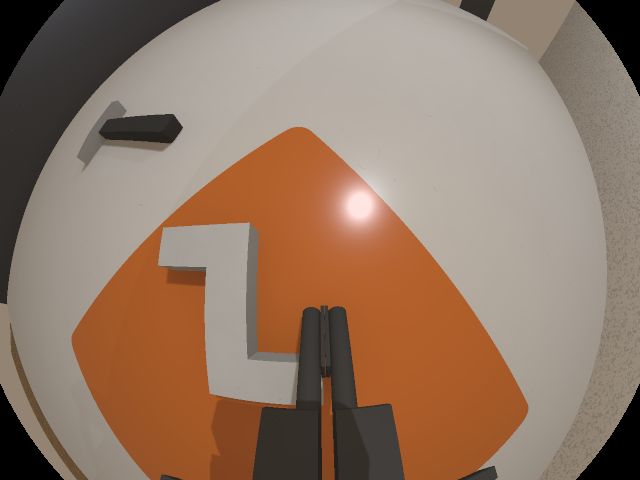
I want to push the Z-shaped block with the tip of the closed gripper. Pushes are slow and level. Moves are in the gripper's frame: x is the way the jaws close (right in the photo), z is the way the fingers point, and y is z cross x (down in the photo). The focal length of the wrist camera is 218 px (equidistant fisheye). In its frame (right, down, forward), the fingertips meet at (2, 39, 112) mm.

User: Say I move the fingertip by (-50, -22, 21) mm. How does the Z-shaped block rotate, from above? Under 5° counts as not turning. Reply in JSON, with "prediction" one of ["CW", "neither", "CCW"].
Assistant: {"prediction": "CCW"}

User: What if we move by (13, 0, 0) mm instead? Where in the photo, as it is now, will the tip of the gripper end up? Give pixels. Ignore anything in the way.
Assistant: (348, 311)

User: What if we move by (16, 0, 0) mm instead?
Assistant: (354, 311)
